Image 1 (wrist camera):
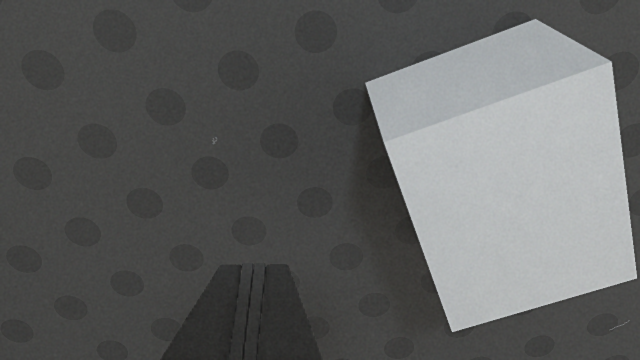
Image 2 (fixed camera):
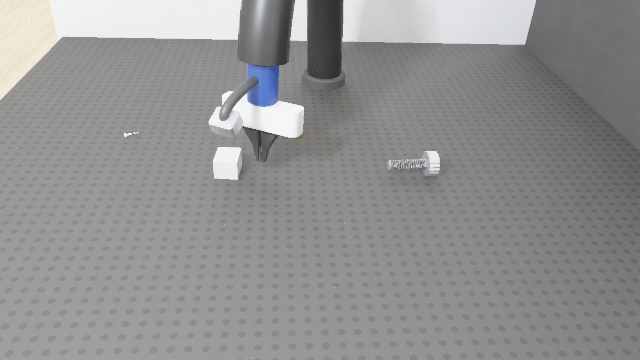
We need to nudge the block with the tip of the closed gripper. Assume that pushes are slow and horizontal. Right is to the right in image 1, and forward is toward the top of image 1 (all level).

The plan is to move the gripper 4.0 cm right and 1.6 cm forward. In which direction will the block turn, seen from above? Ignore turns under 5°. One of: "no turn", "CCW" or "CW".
no turn

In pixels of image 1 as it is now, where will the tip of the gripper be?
(466, 203)
